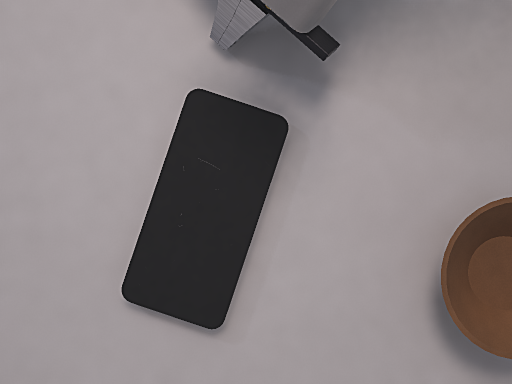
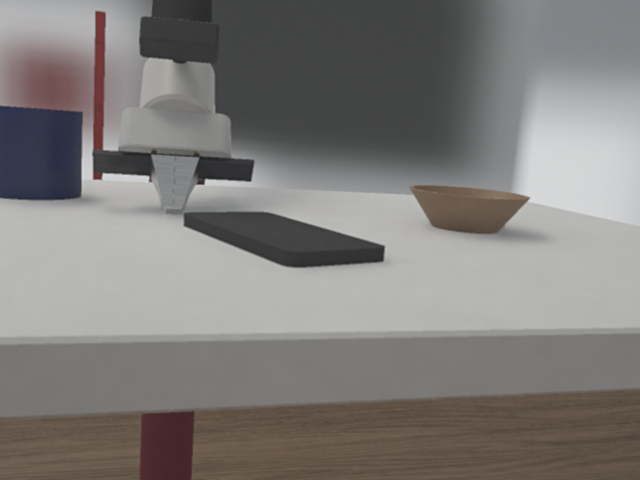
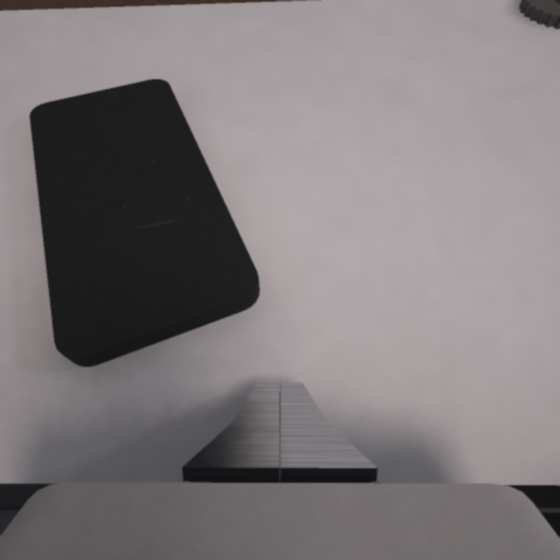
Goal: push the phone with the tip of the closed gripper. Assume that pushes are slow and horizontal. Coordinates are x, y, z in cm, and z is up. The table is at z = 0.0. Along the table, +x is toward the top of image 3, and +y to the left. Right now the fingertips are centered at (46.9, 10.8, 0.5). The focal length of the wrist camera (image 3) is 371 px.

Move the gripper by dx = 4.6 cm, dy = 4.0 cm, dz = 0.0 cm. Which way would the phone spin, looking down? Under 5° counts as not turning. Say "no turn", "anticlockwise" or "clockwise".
no turn

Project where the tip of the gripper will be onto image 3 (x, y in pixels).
(178, 273)
